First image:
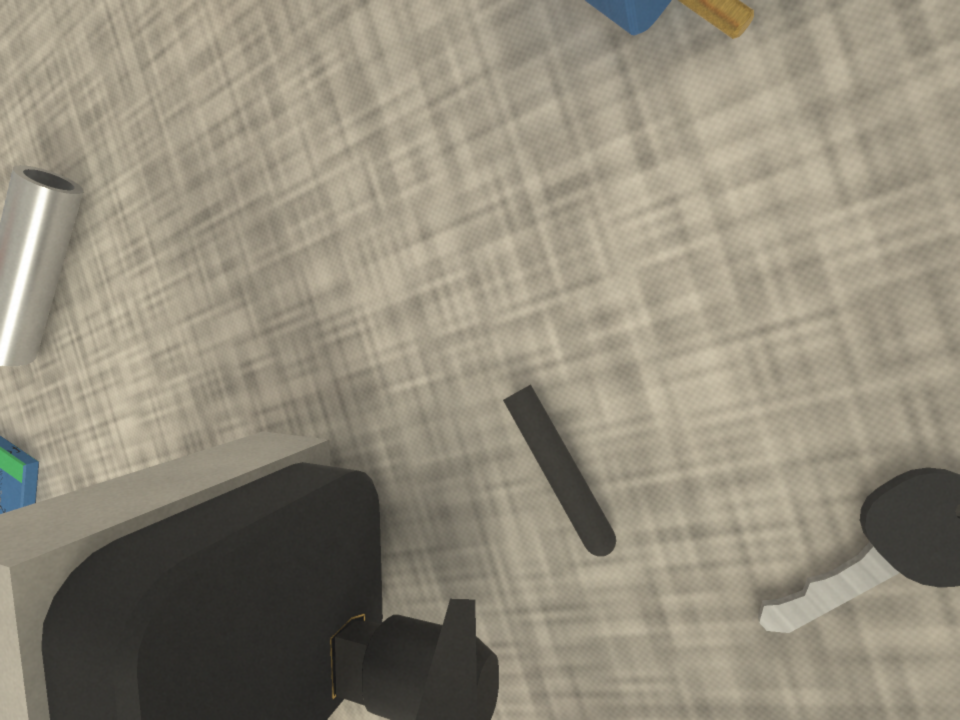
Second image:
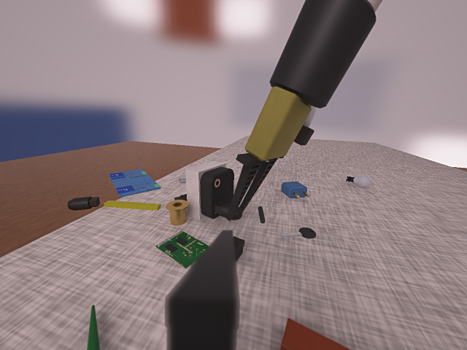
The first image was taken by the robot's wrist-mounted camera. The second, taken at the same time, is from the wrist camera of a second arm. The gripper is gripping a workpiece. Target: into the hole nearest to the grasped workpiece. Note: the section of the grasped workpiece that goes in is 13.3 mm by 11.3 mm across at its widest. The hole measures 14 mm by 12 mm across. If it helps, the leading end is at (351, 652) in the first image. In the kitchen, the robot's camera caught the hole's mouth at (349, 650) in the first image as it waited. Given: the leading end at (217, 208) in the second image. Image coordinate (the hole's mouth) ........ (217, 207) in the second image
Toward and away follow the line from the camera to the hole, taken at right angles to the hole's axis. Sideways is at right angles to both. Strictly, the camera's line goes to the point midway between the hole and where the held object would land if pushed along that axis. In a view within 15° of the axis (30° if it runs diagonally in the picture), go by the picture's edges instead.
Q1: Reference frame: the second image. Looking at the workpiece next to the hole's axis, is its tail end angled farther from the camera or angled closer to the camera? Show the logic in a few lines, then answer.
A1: If it were straight, the workpiece would be seen about 57° from end-on
It's seen about 59° from end-on
Its tail end leans 59 - 57 = 2° farther from the camera, so its leading end points closer to the camera
Answer: farther

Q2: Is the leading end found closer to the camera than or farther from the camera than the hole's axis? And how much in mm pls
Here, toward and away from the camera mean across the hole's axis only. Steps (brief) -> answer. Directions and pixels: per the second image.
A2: The second image: leading end at (217, 208), hole at (217, 207)
The first image: leading end at (351, 652), hole at (349, 650)
Let g be the gap along the axis, d the offset away from the second image's camera, and s the offset downward in the second image
s ≈ -0.1 mm
In the second image it looks 0.5 mm out along the axis: 0.84 g + 0.55 d = 0.5
In the first image it looks 0.2 mm across the axis (down is positive): -0.99 d - 0.15 s = 0.2
Solving: g = 0.7 mm, d = -0.2 mm
Answer: 0.2 mm closer

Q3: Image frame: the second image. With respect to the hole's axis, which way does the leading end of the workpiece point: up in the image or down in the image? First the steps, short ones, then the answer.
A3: Leading end at (217, 208)
30 mm back along its center line: (236, 213)
If it were straight, that would be at (236, 214)
The difference has a component of 1.5 px up in the image
At about 0.8 px/mm, that's 1.5 / 0.8 = 1.9 mm
Its tail end leans asin(1.9 / 30) = 4° that way, so its leading end points down in the image
Answer: down
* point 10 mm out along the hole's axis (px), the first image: (385, 661)
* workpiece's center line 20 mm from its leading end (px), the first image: (425, 673)
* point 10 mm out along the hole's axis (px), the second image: (223, 210)
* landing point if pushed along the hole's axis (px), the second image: (217, 207)
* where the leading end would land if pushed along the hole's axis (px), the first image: (348, 651)

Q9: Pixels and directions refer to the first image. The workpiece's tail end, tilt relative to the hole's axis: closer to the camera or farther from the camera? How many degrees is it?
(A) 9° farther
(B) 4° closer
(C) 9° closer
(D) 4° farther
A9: B

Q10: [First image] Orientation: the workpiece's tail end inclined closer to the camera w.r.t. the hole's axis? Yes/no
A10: yes
